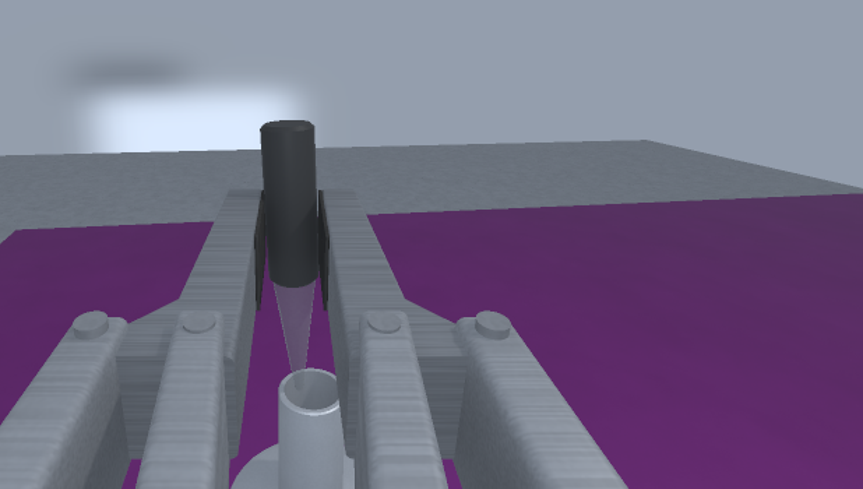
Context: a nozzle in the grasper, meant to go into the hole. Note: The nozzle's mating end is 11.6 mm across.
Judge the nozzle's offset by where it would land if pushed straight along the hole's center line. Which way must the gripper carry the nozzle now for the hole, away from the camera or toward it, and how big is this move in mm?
Away from the camera, 0.9 mm.
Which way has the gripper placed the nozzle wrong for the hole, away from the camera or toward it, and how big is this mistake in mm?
Toward the camera, 0.9 mm.
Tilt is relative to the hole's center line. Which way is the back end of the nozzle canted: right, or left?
It's canted left.
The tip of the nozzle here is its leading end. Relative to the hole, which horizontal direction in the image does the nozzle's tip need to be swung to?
Left
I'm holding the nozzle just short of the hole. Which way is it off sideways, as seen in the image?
Left.
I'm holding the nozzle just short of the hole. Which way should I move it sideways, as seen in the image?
Right.
